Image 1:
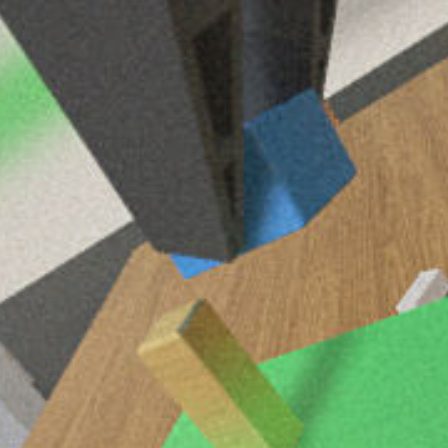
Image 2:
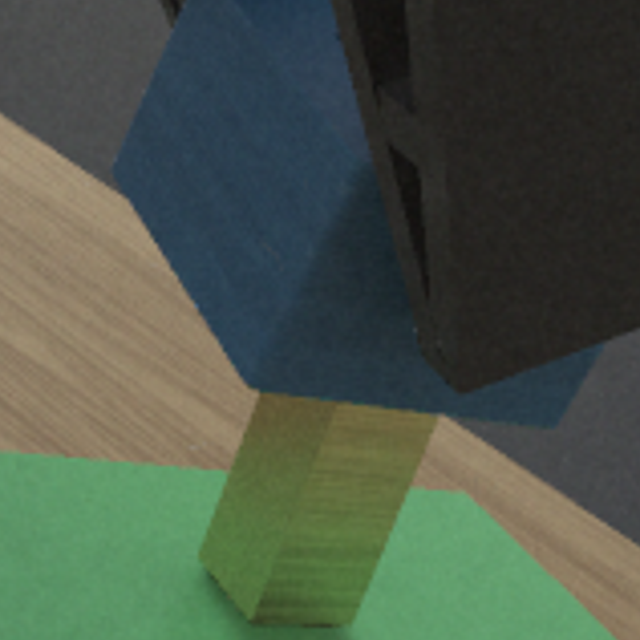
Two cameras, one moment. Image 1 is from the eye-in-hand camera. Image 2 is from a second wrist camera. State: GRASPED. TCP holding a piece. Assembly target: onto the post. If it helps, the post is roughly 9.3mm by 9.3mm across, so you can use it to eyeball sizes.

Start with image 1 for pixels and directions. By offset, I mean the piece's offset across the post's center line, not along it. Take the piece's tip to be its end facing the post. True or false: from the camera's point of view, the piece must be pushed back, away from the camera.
False
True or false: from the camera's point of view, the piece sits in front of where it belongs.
False
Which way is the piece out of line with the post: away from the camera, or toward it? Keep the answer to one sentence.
It is out of line away from the camera.
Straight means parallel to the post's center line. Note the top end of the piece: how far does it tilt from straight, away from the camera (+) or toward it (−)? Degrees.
7°
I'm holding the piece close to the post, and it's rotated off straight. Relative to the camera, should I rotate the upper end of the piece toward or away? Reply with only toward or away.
toward
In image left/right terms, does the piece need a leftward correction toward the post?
Yes
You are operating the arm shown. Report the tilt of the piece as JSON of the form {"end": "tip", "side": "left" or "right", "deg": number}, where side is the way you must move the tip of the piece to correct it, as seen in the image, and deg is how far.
{"end": "tip", "side": "right", "deg": 6}
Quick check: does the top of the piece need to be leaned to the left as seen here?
Yes.
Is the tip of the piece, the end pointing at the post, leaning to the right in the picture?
No
